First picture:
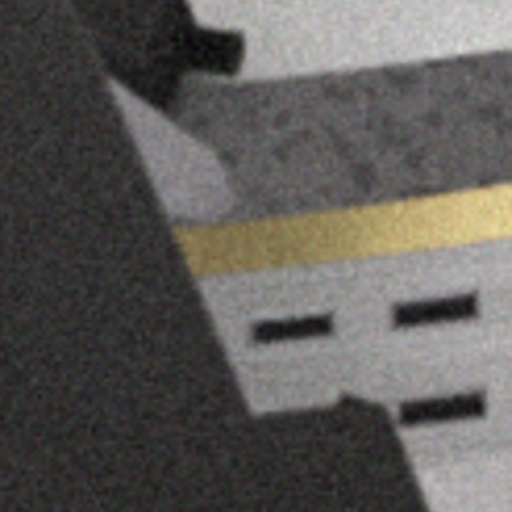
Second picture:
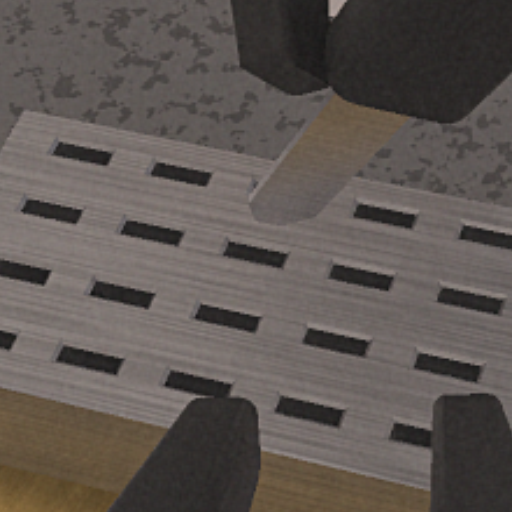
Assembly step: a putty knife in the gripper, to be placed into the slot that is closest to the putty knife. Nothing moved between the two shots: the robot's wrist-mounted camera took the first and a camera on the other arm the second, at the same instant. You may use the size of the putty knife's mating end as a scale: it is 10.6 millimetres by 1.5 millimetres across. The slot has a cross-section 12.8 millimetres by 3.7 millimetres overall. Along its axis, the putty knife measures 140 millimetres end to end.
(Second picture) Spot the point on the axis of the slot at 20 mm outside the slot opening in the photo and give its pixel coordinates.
(293, 354)
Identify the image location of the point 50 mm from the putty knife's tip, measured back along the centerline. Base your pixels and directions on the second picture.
(370, 103)
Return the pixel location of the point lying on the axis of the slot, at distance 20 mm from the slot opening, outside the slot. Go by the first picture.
(269, 282)
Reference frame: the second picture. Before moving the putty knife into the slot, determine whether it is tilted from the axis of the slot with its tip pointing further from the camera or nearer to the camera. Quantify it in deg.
Further, 25°
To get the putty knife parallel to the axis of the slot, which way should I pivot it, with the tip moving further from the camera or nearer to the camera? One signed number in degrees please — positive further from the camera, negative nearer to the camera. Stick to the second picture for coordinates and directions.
-25
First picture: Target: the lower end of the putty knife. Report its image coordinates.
(224, 210)
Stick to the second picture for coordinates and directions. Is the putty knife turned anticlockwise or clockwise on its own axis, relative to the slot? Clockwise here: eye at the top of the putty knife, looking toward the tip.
Anticlockwise
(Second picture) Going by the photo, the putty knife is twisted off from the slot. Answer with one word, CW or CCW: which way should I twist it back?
CW
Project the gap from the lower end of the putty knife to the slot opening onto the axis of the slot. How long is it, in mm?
55 mm
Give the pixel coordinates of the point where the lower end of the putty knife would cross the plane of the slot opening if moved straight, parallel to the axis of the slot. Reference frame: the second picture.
(313, 393)
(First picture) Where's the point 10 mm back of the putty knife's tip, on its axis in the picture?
(171, 174)
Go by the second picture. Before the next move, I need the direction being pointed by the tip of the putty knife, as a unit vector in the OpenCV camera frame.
[-0.39, 0.21, 0.90]
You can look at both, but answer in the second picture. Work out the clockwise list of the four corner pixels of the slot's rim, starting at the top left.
(280, 393), (343, 408), (337, 424), (273, 409)
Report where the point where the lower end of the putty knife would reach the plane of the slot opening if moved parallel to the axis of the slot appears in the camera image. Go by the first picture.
(291, 346)
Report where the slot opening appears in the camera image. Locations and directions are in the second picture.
(308, 408)
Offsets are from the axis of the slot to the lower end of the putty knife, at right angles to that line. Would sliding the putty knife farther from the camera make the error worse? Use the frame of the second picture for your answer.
Yes
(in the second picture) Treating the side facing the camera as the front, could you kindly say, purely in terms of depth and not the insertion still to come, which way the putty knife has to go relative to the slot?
Toward the front
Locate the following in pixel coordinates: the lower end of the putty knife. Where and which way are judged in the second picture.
(269, 221)
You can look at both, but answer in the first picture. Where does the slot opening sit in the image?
(290, 326)
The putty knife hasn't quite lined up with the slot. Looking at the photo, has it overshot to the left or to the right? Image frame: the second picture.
It has overshot to the right.
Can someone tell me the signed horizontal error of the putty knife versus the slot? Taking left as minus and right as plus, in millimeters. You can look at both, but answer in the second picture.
+2 mm
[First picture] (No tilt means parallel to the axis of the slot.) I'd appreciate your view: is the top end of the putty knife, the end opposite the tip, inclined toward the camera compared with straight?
No
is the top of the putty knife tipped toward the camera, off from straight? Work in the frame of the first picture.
no
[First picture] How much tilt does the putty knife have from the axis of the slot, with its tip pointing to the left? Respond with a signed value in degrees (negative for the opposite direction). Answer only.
-22
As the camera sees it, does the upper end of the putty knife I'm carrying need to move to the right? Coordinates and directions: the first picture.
Yes
